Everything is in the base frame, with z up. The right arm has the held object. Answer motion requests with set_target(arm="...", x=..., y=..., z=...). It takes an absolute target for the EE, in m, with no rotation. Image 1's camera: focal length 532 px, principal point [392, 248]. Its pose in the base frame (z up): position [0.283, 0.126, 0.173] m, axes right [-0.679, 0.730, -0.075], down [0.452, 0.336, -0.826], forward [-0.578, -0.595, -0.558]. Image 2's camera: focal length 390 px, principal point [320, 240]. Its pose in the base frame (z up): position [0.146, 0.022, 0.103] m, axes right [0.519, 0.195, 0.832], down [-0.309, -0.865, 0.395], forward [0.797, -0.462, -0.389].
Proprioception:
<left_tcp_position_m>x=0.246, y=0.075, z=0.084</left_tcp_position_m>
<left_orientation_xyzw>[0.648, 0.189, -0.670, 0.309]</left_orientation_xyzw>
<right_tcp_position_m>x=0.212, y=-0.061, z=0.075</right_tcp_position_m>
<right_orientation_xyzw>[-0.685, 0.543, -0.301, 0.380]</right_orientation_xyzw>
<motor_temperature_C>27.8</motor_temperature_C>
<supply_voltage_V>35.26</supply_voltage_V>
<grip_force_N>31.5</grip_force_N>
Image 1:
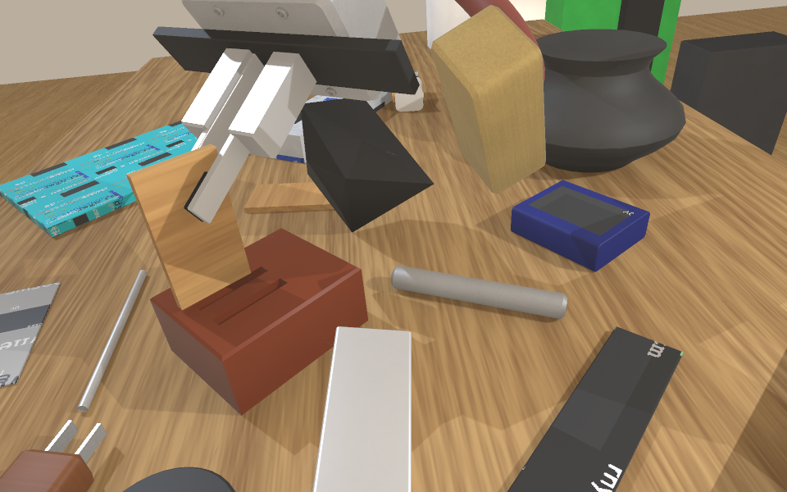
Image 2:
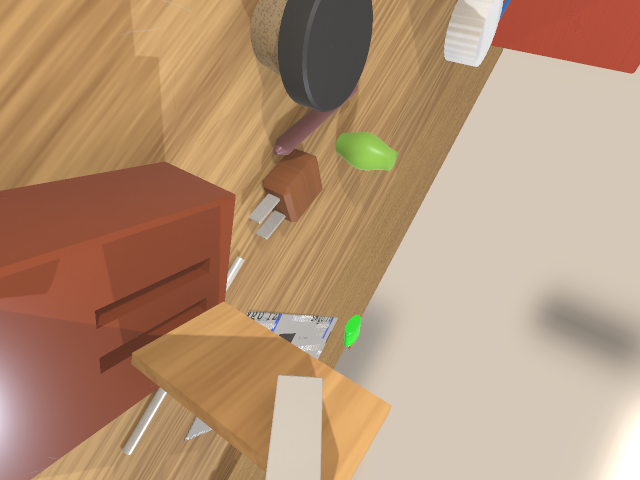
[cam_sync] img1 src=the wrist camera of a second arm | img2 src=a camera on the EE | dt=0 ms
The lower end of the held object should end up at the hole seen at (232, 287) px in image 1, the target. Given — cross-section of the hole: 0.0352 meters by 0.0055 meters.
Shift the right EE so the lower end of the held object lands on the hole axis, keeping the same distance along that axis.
set_target(arm="right", x=0.206, y=-0.059, z=0.075)
